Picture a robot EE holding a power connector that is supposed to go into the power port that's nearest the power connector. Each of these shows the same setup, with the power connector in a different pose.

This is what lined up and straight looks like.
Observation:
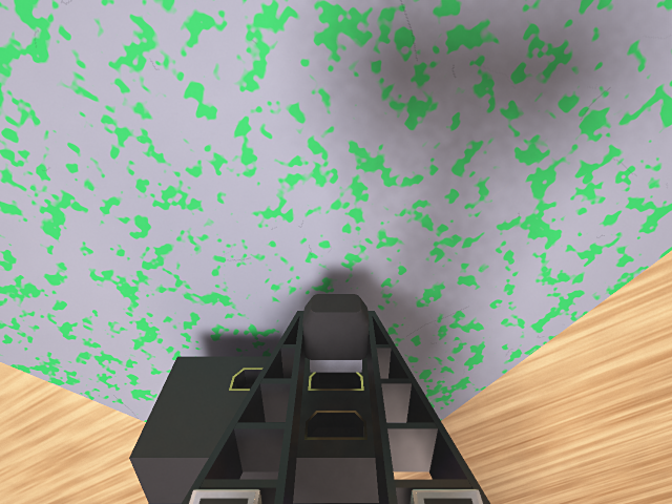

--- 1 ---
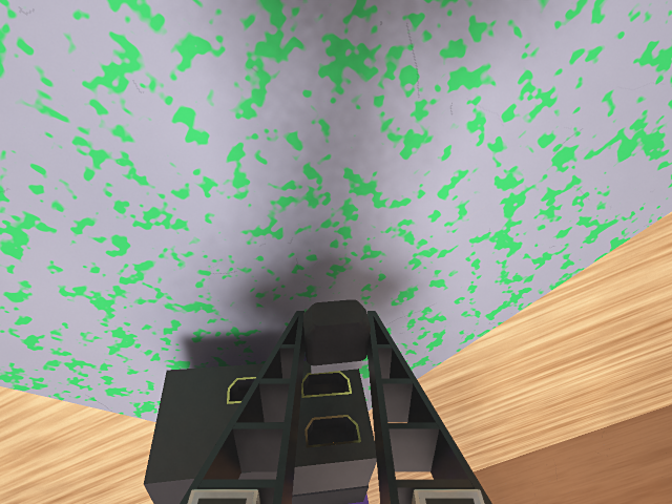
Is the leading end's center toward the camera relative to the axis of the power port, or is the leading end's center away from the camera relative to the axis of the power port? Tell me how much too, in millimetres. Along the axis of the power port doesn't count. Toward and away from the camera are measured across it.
4 mm toward

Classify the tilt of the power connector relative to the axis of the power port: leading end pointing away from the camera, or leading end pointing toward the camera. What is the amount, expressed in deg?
2 degrees away

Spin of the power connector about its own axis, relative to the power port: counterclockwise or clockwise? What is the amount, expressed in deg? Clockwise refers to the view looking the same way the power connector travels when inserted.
1 degree clockwise

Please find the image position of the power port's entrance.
(325, 383)

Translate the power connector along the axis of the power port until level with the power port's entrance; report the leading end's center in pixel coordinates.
(330, 390)

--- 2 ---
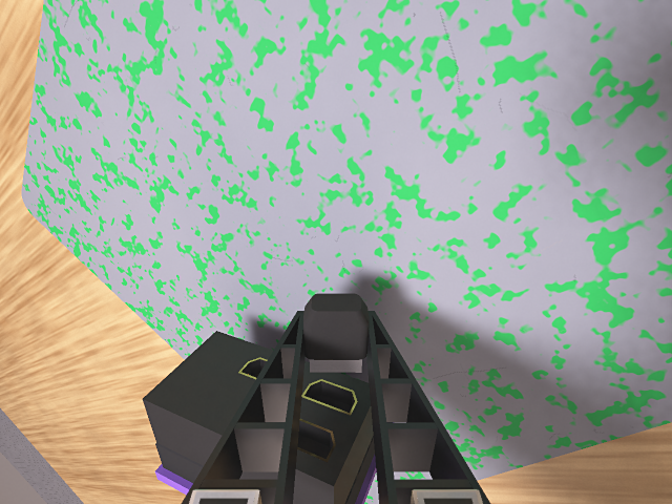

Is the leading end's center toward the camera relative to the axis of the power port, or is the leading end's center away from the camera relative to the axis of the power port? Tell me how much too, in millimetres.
2 mm away

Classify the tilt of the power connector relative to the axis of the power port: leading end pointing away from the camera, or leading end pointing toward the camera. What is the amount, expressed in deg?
0 degrees

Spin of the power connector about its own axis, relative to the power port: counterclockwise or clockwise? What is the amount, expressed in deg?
25 degrees counterclockwise

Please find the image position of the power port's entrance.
(331, 395)

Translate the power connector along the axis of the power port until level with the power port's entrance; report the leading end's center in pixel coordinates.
(335, 392)

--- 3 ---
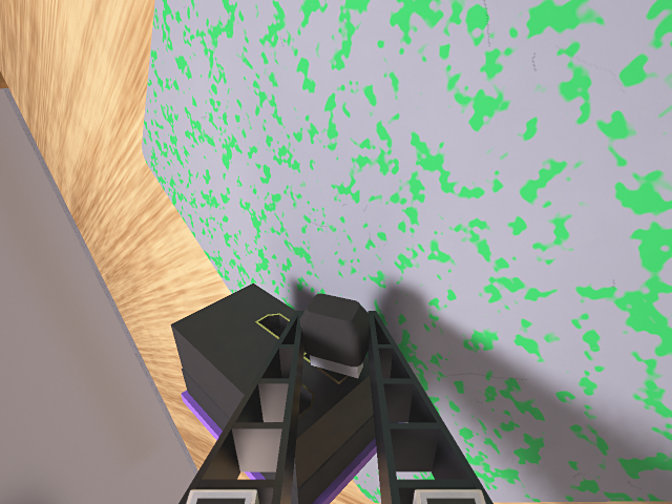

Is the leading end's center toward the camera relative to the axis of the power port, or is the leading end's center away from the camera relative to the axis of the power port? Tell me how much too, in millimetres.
4 mm toward

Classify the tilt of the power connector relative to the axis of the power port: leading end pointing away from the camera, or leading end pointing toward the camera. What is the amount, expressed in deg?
4 degrees away

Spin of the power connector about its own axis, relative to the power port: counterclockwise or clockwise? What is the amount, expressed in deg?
21 degrees counterclockwise

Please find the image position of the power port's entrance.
(329, 361)

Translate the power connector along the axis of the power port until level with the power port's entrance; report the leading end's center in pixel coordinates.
(338, 367)

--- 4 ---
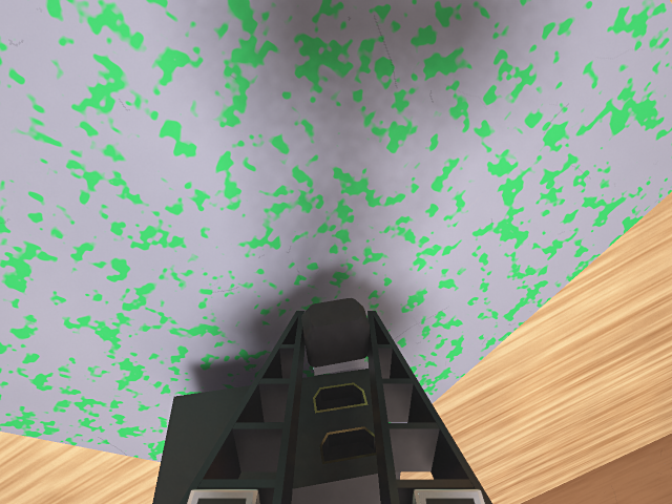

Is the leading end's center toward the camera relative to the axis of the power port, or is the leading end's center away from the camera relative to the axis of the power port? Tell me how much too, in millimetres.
4 mm away

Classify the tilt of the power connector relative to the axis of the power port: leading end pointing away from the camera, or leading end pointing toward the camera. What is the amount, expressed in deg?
7 degrees away

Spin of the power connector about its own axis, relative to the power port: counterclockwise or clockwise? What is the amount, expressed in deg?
1 degree counterclockwise

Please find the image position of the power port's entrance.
(339, 396)

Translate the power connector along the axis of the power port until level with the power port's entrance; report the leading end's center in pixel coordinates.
(337, 390)
